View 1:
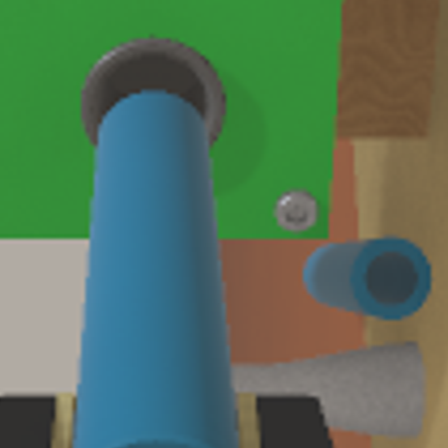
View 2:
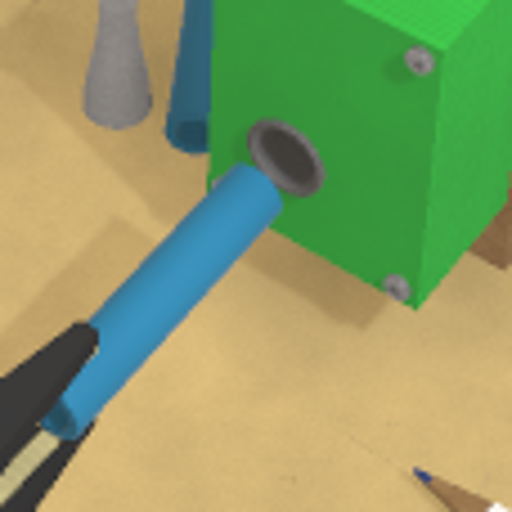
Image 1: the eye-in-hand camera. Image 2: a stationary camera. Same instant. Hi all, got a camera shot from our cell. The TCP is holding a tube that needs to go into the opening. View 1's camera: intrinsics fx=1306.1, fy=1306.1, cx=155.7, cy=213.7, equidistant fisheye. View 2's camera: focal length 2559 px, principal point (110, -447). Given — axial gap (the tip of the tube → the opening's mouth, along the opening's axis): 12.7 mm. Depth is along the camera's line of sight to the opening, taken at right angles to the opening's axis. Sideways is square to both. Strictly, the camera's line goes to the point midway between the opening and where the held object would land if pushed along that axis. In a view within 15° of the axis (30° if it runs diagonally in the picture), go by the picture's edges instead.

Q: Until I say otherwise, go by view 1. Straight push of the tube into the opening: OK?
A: Yes. It's lined up and straight, so guide it straight in.
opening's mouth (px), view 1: (153, 109)
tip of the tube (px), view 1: (152, 142)
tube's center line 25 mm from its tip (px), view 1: (153, 222)
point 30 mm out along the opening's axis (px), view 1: (152, 197)
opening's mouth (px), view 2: (283, 159)
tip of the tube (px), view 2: (254, 191)
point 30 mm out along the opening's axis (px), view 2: (213, 234)
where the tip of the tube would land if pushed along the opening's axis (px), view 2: (283, 160)
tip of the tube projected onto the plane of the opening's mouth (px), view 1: (153, 109)
